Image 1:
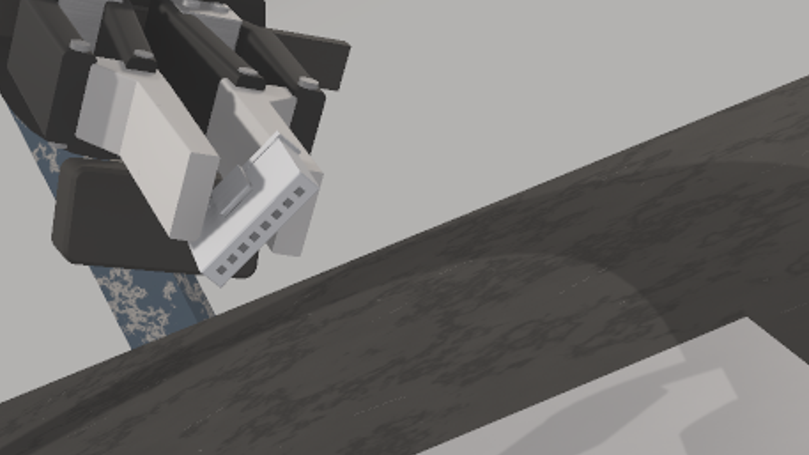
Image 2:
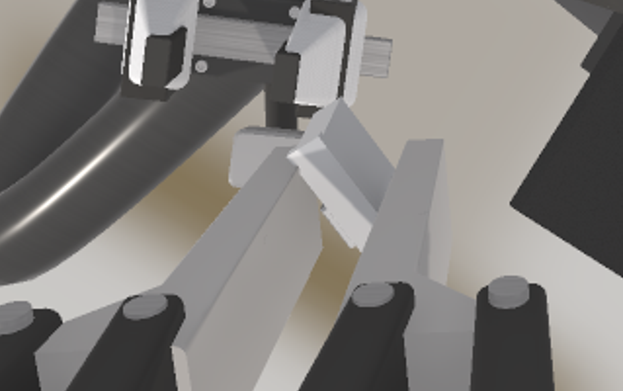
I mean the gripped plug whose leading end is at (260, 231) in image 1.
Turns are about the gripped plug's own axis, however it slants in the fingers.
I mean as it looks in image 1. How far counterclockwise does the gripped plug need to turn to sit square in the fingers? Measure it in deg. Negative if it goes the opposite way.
29
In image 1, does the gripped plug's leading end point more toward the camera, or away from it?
Toward
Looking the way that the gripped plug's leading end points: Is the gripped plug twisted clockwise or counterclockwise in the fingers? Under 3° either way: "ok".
Counterclockwise
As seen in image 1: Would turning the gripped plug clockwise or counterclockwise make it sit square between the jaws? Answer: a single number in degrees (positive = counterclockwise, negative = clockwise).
29
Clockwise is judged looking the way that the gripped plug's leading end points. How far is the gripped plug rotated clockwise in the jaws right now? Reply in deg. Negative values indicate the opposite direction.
-29
